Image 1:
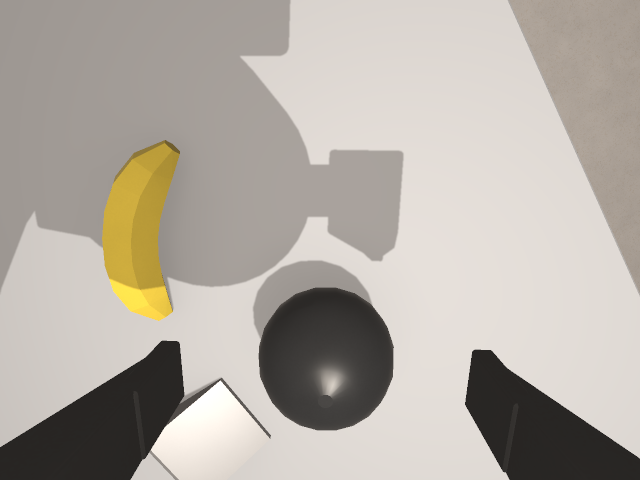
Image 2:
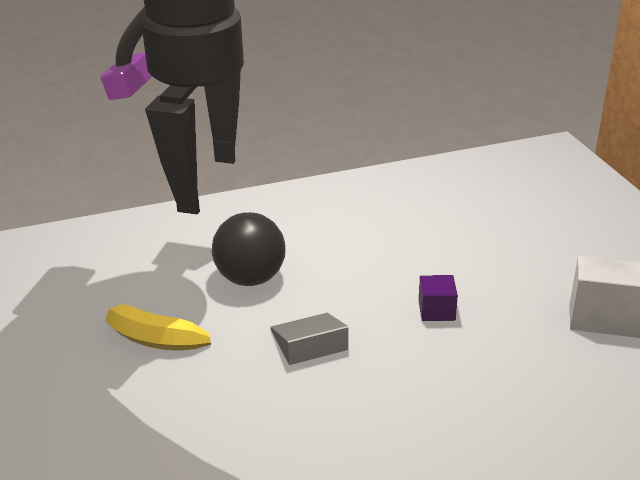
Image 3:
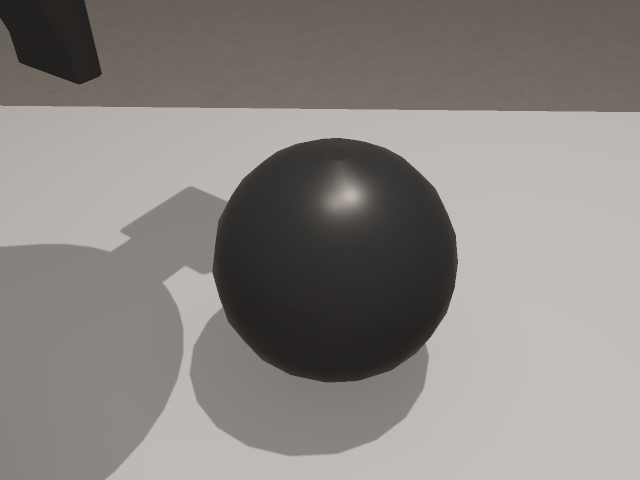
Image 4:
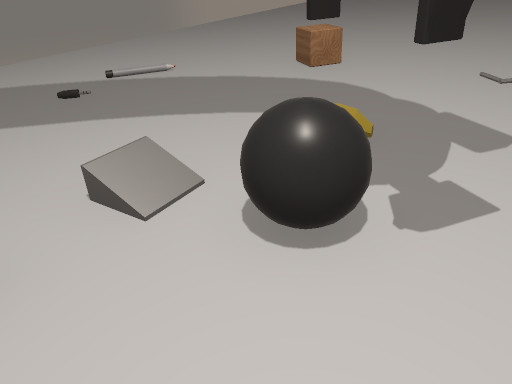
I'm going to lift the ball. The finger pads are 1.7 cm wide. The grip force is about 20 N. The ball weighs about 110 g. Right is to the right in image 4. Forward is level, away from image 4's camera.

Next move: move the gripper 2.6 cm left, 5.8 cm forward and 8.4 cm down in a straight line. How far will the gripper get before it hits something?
About 5.5 cm
